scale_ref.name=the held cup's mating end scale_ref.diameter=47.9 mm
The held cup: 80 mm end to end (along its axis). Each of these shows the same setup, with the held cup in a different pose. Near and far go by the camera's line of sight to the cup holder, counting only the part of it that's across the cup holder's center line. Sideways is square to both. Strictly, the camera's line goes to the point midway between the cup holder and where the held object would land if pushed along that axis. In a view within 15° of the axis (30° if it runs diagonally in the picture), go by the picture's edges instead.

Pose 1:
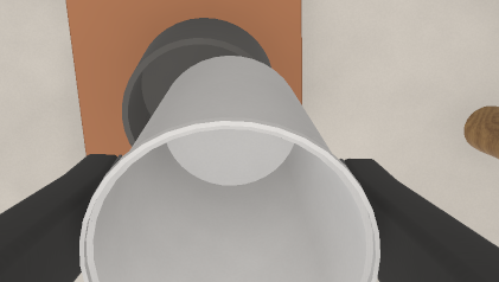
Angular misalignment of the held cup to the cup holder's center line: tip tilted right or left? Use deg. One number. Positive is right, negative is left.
-0.2
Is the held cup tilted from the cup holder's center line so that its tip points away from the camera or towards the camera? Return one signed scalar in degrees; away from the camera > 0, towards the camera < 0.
0.0
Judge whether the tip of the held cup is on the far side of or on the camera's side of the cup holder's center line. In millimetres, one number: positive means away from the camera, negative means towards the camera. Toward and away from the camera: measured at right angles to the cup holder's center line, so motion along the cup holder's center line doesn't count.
+1.0

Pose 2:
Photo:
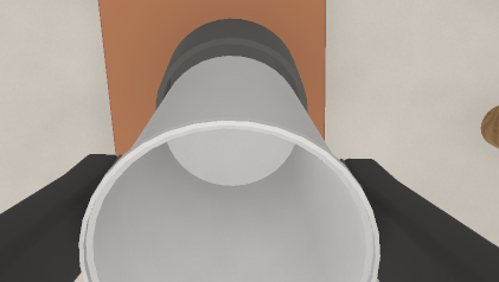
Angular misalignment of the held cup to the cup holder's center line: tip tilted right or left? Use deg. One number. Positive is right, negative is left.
0.0
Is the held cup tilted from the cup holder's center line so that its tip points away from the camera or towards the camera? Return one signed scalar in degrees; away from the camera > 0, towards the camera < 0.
0.0
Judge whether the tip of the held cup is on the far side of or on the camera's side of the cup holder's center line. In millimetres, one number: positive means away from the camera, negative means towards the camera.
0.0

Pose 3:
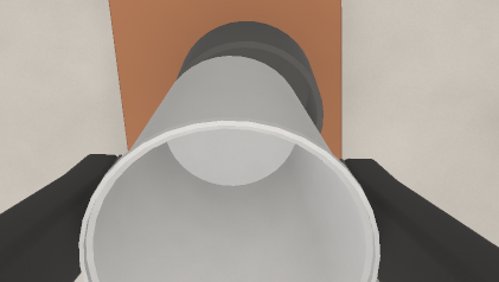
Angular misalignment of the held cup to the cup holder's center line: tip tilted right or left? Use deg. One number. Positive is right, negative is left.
-1.5
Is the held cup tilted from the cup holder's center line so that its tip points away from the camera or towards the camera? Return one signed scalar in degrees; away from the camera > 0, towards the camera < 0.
+0.1
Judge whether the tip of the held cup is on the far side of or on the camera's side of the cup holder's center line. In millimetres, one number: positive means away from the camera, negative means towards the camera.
+0.3

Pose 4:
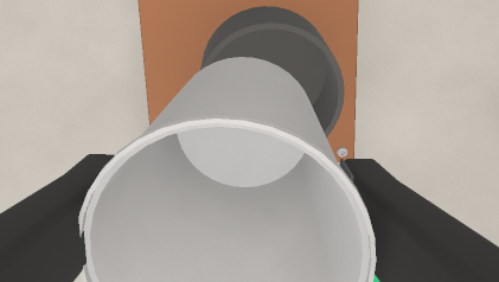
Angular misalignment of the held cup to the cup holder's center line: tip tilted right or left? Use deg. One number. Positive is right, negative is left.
+3.7
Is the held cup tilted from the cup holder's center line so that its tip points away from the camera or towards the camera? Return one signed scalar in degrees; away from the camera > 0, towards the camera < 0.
+0.9
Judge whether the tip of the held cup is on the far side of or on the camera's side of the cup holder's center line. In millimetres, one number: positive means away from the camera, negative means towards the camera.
+2.7

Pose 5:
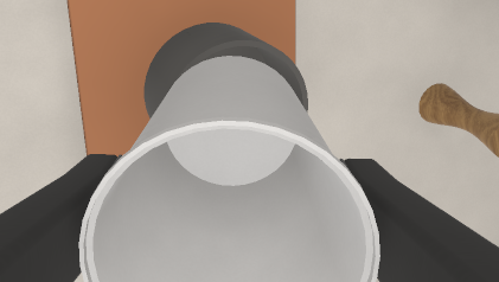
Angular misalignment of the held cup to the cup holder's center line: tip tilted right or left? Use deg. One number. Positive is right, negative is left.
+19.4
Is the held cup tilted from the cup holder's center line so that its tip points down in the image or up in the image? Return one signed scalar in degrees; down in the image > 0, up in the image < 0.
-0.9

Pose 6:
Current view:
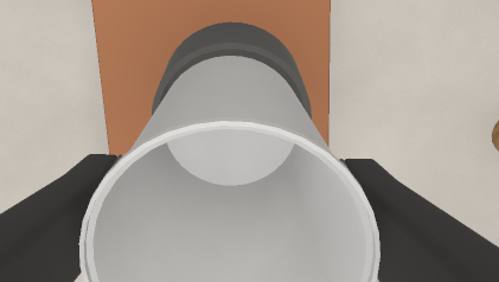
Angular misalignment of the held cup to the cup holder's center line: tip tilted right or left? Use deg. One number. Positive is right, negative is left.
-0.2
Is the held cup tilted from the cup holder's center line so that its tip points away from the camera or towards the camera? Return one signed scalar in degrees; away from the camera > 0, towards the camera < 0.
-0.4
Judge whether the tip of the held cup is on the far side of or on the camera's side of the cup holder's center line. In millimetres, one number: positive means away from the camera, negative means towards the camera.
+0.9

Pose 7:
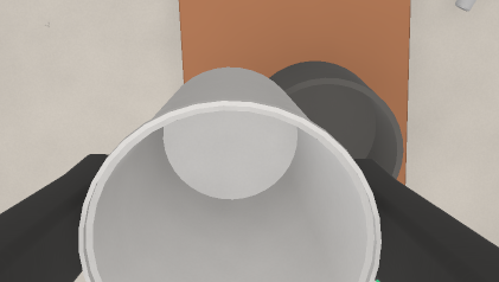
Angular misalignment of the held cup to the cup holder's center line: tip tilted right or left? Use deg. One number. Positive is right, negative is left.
-0.2
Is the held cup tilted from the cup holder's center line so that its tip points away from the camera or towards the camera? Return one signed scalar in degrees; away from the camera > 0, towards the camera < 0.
-0.2
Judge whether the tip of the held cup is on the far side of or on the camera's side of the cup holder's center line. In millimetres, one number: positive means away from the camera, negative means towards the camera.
-15.6

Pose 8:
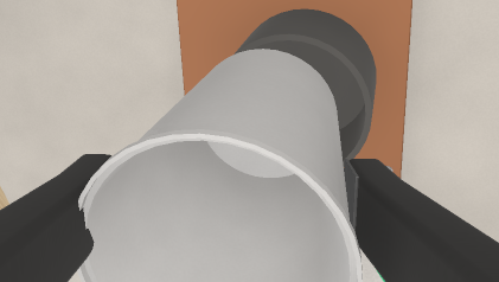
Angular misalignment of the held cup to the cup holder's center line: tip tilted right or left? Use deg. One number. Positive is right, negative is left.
-3.3
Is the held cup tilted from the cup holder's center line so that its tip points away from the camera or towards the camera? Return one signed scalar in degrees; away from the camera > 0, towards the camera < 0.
+1.5
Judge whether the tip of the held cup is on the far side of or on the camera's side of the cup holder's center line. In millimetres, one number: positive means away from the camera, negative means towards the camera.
+3.0
